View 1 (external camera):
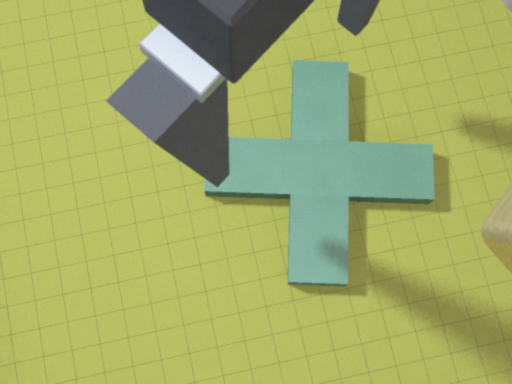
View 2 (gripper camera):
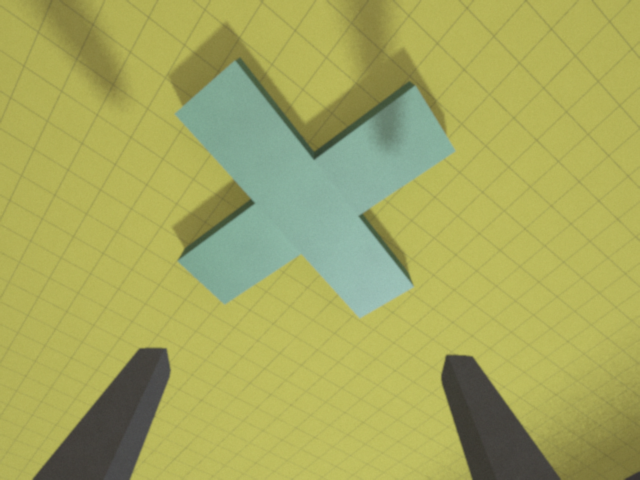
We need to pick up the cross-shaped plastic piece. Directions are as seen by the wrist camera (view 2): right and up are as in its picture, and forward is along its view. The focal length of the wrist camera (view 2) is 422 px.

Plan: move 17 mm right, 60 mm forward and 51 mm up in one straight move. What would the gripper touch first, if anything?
The cross-shaped plastic piece

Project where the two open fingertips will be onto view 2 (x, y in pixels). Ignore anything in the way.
(253, 209) and (441, 215)

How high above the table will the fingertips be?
-9 mm

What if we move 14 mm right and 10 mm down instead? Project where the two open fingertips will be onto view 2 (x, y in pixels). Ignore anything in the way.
(214, 390) and (488, 396)

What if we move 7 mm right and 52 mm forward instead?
(228, 325) and (424, 330)

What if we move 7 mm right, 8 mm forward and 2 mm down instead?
(198, 358) and (456, 364)

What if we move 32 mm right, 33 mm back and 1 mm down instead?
(257, 403) and (619, 411)

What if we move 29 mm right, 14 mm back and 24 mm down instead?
(256, 460) and (561, 465)

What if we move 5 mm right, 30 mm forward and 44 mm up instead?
(209, 220) and (433, 227)

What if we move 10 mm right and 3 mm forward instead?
(203, 356) and (471, 363)
